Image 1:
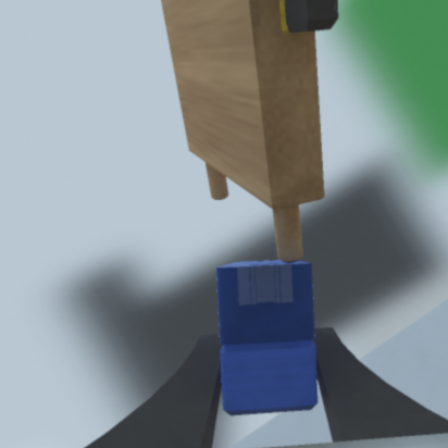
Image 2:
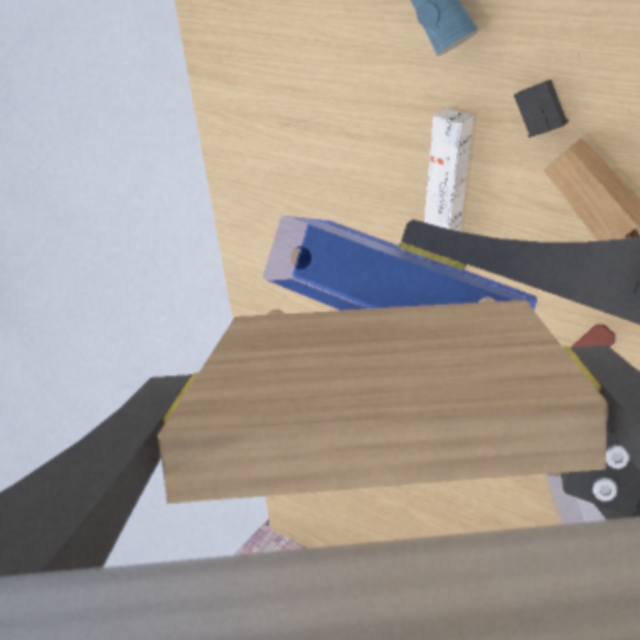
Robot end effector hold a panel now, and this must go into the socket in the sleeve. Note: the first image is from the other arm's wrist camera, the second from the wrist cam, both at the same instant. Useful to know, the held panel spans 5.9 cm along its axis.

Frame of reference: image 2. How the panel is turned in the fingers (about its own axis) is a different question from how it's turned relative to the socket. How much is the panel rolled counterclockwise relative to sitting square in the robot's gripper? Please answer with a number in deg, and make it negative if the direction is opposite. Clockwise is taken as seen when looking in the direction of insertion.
-0.5
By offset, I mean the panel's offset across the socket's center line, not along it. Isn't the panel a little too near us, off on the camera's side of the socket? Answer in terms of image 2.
Yes
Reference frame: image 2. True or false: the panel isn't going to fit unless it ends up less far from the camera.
False
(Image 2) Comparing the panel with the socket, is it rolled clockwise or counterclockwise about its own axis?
counterclockwise
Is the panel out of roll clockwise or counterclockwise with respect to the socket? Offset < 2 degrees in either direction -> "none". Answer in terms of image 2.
counterclockwise
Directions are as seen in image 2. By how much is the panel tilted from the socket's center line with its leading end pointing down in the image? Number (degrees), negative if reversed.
-15.8
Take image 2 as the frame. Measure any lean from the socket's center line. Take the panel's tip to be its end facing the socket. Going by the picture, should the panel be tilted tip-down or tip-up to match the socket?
tip-down
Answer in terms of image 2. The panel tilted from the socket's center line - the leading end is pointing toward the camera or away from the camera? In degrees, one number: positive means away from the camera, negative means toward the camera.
19.9
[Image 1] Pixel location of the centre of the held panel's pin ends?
[249, 222]
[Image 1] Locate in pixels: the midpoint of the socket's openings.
[264, 262]
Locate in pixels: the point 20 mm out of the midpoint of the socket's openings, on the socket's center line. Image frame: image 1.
[260, 172]
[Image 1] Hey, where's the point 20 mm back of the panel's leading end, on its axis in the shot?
[235, 126]
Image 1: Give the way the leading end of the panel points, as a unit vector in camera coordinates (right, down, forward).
[0.08, 0.89, 0.44]
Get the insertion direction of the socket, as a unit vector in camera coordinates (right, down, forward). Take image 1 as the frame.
[0.04, 1.00, 0.02]
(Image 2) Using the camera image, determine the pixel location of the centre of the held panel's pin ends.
[383, 312]
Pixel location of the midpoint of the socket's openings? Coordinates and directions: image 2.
[384, 290]
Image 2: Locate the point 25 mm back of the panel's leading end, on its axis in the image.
[385, 356]
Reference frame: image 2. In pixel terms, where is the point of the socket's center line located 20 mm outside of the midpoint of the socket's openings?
[345, 295]
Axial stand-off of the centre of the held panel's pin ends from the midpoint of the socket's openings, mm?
8.6 mm
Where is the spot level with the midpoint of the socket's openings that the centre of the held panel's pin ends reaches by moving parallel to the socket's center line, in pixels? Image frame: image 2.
[397, 309]
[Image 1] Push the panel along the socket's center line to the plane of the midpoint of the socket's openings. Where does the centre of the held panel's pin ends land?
[251, 263]
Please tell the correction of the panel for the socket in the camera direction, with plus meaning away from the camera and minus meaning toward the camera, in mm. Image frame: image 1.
+4.2 mm
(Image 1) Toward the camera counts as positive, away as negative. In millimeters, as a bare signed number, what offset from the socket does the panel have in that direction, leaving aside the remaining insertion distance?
4.2
